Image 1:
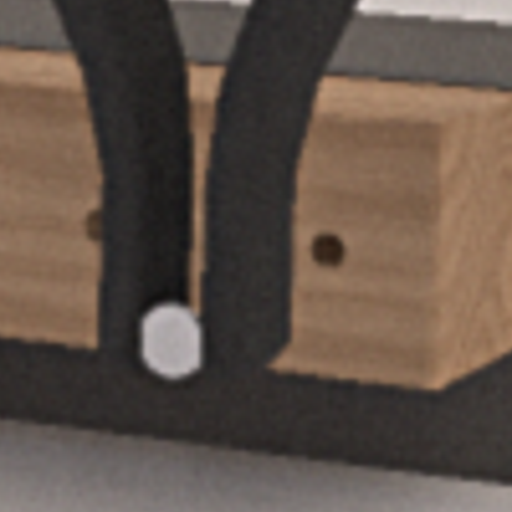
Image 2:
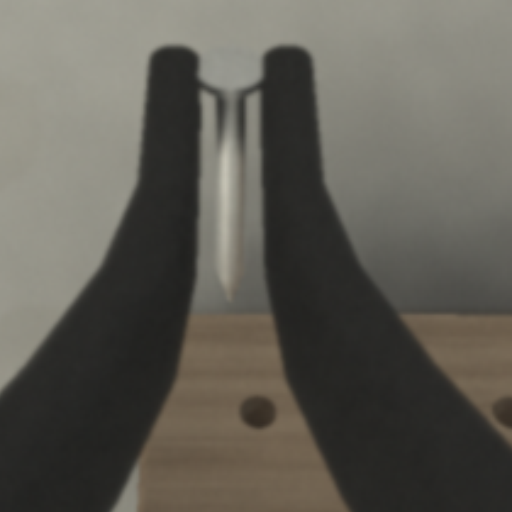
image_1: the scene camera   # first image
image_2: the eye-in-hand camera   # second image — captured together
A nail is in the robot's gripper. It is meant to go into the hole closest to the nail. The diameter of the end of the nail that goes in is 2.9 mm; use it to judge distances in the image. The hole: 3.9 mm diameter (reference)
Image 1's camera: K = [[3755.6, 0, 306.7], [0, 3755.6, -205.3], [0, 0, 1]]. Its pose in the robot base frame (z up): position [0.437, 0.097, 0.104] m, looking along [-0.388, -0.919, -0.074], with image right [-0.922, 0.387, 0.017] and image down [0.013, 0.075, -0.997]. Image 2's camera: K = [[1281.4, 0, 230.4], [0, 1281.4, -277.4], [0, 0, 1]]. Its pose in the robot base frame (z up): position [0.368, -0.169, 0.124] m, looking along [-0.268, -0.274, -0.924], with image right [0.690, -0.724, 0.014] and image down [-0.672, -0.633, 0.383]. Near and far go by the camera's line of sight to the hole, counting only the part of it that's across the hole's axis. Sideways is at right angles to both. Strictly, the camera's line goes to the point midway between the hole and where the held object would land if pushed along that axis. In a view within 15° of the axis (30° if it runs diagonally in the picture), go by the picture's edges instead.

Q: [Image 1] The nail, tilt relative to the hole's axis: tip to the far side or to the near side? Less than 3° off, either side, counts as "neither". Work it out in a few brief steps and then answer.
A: If it were straight, the nail would be seen about 27° from end-on
It's seen about 26° from end-on
Its tail end leans 27 - 26 = 1° to the near side, so its tip points to the far side
Answer: neither

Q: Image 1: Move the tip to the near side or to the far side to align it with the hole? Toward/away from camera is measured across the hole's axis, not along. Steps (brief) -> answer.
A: Image 1: tip at (295, 286), hole at (327, 251)
Image 2: tip at (230, 300), hole at (258, 411)
Let g be the gap along the axis, d the offset away from image 1's camera, and s the offset downward in image 1
s ≈ 2.0 mm
In image 1 it looks 4.3 mm out along the axis: 0.45 g + 0.89 d - 0.01 s = 4.3
In image 2 it looks 9.6 mm out along the axis: 0.63 g + 0.39 d + 0.67 s = 9.6
Solving: g = 14.7 mm, d = -2.6 mm
Answer: far side

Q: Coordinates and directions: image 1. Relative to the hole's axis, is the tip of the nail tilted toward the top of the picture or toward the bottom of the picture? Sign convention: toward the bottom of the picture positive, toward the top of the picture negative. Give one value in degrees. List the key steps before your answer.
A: Tip at (295, 286)
20 mm back along its center line: (209, 324)
If it were straight, that would be at (205, 324)
The difference has a component of 1.8 px toward the bottom of the picture
At about 10.74 px/mm, that's 1.8 / 10.74 = 0.2 mm
Its tail end leans asin(0.2 / 20) = 1° that way, so its tip points toward the top of the picture
Answer: -1

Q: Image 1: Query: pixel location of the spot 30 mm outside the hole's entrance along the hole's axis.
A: (197, 304)

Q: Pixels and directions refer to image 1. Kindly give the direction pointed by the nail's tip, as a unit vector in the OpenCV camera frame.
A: [0.40, -0.06, 0.91]

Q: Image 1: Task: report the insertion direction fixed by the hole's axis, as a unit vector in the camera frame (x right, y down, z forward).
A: [0.42, -0.06, 0.91]

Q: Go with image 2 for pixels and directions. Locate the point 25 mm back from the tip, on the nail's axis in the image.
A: (230, 96)

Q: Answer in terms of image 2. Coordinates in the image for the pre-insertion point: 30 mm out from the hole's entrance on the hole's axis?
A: (267, 184)

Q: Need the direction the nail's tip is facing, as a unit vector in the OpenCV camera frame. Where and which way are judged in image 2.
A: [0.00, 0.92, 0.38]

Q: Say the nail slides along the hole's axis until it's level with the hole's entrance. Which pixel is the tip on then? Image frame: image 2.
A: (227, 406)

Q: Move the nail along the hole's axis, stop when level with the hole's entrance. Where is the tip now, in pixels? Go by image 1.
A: (355, 260)
